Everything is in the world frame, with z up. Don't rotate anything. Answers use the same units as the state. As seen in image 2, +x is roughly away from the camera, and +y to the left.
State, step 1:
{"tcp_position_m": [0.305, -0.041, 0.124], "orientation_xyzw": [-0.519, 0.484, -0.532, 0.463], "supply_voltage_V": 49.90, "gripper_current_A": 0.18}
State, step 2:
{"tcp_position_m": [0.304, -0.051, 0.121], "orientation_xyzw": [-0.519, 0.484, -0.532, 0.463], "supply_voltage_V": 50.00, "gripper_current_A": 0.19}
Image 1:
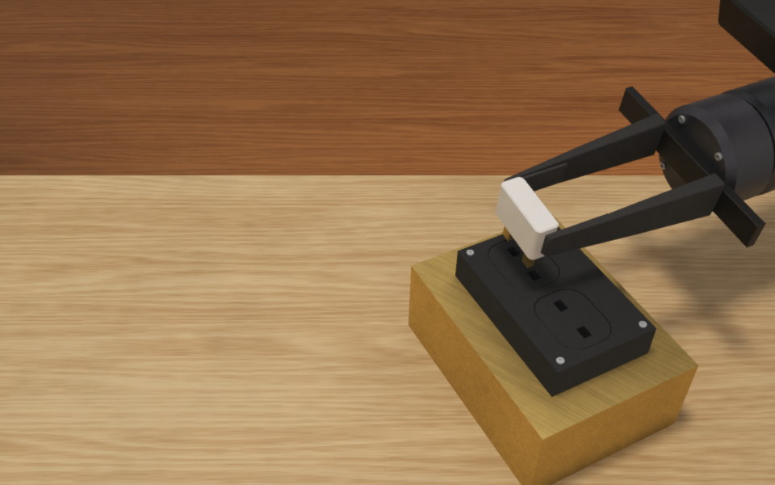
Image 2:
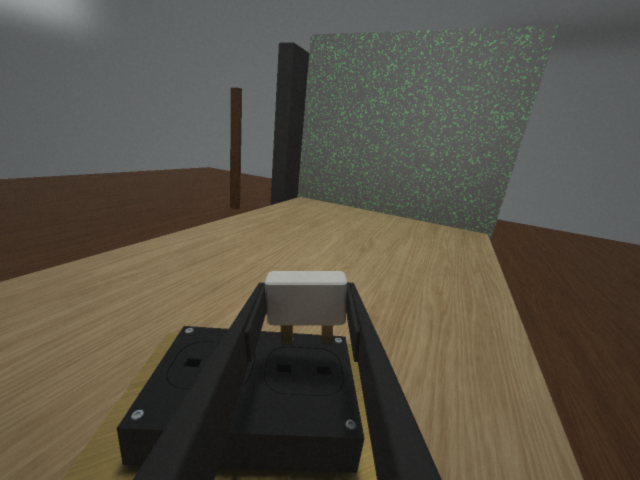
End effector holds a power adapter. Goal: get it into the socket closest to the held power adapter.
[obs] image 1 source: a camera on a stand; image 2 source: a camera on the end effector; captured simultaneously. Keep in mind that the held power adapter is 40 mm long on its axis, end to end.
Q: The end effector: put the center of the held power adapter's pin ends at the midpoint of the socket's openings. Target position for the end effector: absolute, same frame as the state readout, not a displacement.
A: [0.298, -0.051, 0.108]
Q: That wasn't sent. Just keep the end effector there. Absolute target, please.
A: [0.304, -0.051, 0.121]
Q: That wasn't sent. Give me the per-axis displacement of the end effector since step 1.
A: [-0.001, -0.010, -0.003]
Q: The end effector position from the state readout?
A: [0.304, -0.051, 0.121]
